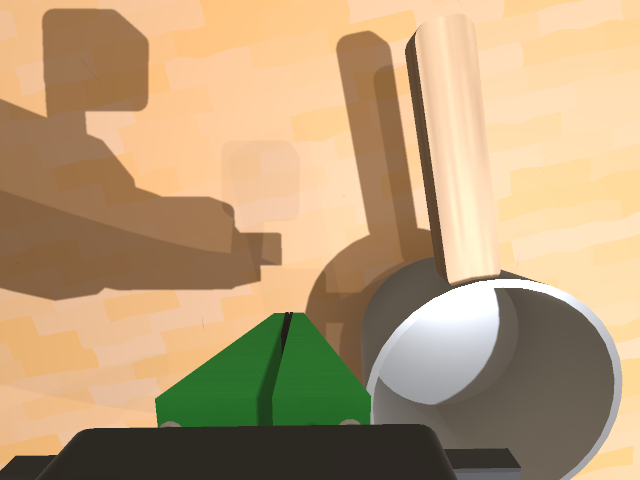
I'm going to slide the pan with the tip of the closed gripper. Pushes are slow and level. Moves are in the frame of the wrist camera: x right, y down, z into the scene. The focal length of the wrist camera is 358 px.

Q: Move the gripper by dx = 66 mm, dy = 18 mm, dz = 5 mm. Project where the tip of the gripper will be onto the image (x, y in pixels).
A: [439, 363]

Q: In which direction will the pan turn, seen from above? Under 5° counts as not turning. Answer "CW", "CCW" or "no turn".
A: no turn
